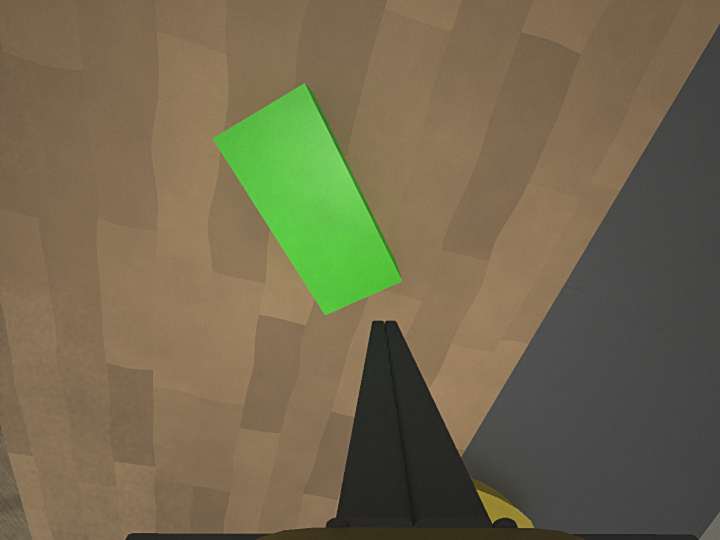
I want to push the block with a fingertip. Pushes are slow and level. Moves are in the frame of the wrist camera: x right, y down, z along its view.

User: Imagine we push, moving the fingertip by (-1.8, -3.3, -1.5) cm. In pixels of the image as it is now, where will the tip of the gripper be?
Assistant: (347, 263)

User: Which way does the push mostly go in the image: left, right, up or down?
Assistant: up

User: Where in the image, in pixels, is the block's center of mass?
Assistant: (319, 210)

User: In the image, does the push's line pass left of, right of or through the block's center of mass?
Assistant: Through it

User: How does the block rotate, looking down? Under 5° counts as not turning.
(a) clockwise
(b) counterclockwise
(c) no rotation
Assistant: c
